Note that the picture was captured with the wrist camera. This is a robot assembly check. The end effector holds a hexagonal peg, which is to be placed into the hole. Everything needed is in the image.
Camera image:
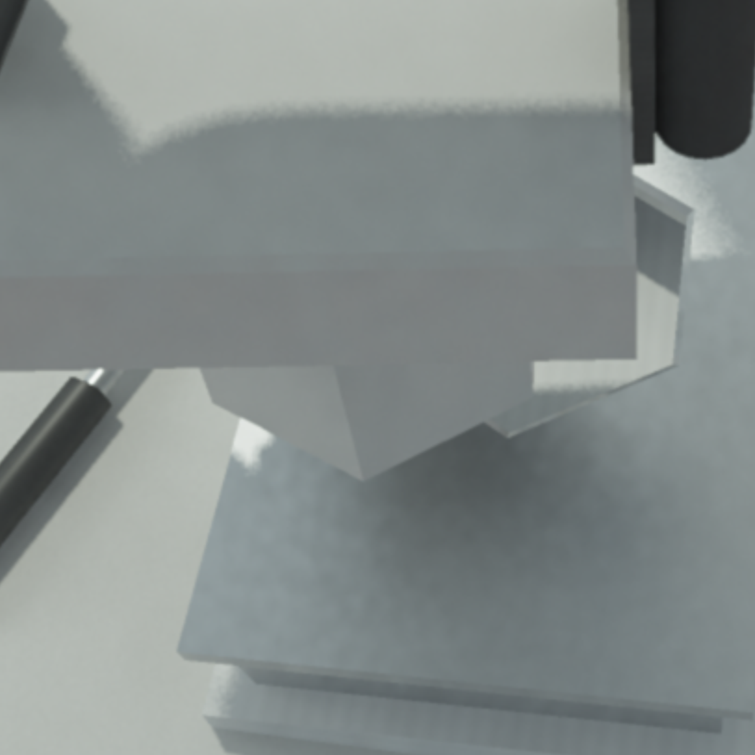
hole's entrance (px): [534, 273]
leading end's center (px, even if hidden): [382, 330]
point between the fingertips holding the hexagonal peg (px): [337, 109]
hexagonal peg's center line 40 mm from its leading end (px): [329, 80]
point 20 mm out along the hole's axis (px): [517, 190]
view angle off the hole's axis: 31°
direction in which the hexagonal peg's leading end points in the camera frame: [0.02, 0.68, 0.73]
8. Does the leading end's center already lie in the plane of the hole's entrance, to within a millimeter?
no
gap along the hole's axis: 15.9 mm
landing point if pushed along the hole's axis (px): [406, 388]
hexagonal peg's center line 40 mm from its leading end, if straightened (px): [302, 131]
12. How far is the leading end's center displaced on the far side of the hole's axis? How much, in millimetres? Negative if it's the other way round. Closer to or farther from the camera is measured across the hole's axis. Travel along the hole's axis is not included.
-10.7
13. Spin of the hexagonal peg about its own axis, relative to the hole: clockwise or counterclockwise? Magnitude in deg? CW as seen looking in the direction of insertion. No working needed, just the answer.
counterclockwise, 8°
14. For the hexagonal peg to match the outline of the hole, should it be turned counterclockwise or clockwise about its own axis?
clockwise
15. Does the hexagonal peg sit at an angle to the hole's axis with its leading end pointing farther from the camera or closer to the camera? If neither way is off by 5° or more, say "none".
closer
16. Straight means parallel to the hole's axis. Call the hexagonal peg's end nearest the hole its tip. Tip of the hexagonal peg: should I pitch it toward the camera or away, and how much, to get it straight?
Away, 8°
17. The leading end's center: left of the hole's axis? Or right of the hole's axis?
left
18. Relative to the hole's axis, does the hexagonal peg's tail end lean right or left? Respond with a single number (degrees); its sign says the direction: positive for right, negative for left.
5
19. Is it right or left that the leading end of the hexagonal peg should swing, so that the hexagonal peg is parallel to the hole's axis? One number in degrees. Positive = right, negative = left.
5
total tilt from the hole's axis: 10°
